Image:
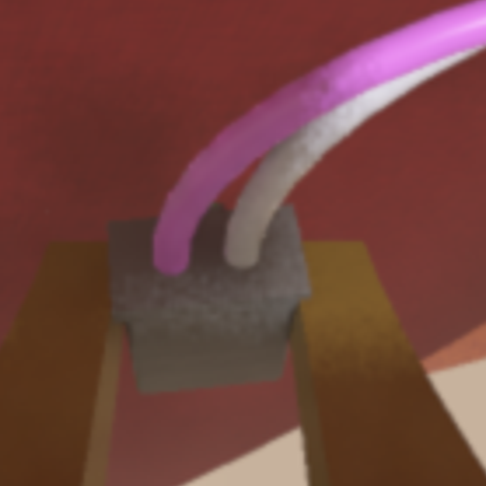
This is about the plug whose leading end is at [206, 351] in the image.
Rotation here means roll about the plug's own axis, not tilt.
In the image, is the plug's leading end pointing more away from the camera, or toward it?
away

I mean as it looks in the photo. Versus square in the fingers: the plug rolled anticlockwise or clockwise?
anticlockwise
